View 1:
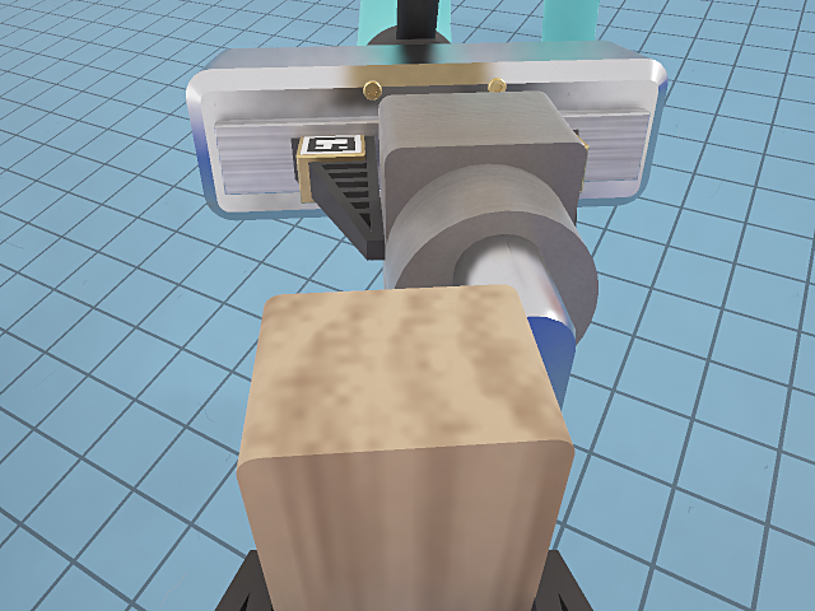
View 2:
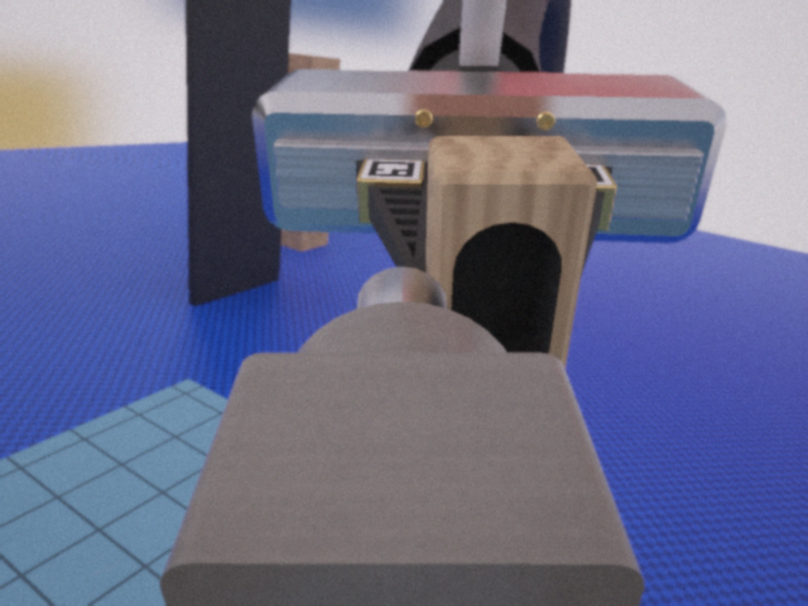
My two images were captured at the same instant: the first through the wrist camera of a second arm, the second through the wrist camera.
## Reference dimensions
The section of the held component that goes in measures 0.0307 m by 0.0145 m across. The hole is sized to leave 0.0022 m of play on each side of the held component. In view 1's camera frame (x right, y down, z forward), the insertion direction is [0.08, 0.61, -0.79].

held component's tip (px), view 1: [518, 394]
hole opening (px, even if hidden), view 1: [395, 438]
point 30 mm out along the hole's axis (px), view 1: [383, 295]
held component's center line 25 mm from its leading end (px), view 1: [486, 288]
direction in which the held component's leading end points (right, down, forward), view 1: [0.08, 0.61, -0.79]
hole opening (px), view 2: [503, 311]
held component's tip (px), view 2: [402, 342]
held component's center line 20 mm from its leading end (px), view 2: [402, 424]
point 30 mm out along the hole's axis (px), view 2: [534, 429]
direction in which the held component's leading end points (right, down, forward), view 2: [0.00, -0.50, 0.86]
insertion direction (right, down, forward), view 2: [0.00, -0.50, 0.86]
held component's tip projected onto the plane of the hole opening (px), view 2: [402, 318]
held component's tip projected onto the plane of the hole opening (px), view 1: [531, 436]
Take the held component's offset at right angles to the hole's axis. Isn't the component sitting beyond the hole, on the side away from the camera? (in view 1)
Yes
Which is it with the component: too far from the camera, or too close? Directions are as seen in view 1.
Too far from the camera, 5 mm.
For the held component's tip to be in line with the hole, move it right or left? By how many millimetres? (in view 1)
18 mm left
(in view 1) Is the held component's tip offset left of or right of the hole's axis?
right
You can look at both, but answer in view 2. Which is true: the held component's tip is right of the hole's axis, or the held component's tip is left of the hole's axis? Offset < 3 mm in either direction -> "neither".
left
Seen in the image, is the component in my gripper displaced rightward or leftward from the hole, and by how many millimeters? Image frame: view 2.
Leftward, 18 mm
